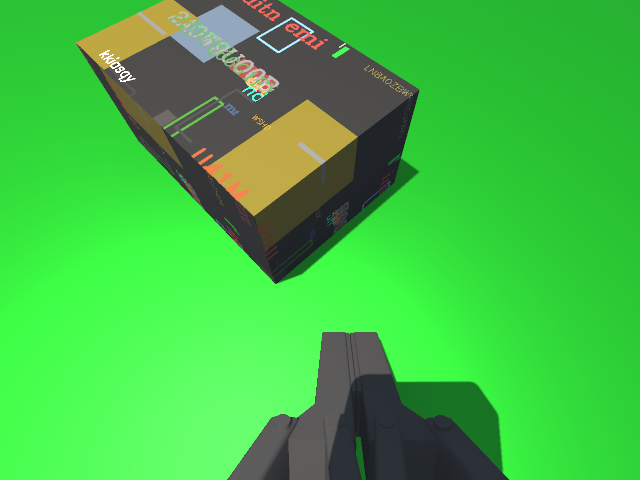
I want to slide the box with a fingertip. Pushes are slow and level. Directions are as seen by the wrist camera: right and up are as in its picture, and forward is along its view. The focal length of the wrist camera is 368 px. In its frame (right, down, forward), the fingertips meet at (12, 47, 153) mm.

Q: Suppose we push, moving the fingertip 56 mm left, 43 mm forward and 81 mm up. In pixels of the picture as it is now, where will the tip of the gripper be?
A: (237, 176)

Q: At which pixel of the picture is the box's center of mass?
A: (251, 120)

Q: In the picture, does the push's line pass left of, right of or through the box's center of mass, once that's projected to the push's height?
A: Left of it

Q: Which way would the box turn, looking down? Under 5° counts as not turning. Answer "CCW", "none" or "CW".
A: CW

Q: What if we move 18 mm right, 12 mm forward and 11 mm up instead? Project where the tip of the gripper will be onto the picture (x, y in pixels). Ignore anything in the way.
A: (387, 319)

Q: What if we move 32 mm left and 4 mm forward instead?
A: (274, 349)
